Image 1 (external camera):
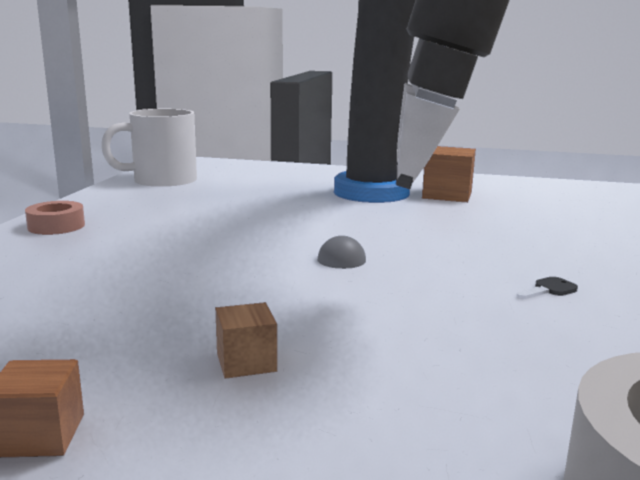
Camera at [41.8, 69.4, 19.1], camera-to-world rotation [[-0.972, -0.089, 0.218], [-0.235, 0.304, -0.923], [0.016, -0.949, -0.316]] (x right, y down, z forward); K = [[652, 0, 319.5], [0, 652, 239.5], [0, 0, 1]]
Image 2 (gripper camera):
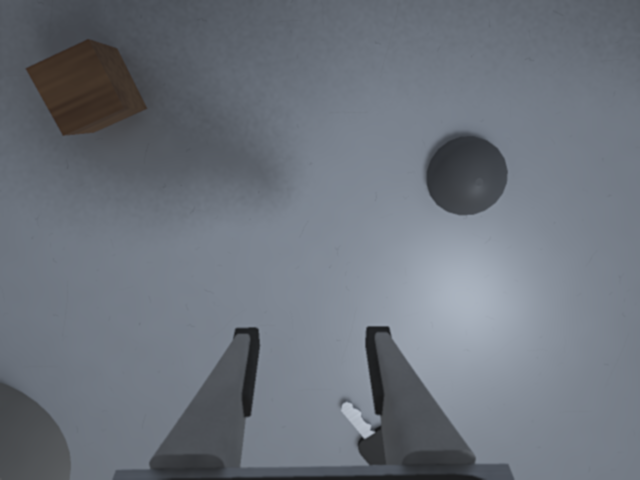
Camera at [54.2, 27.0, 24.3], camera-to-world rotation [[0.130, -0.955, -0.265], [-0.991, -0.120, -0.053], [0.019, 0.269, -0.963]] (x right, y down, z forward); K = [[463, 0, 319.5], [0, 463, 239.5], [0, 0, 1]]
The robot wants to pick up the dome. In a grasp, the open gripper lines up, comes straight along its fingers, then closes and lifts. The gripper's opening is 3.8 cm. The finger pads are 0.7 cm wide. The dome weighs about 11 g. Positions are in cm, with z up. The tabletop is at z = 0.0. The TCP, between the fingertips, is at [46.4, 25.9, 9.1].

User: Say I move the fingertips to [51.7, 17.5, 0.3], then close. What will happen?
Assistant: A finger hits the dome on the way in.

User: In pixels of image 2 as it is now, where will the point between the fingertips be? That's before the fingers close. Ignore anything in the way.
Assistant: [483, 183]
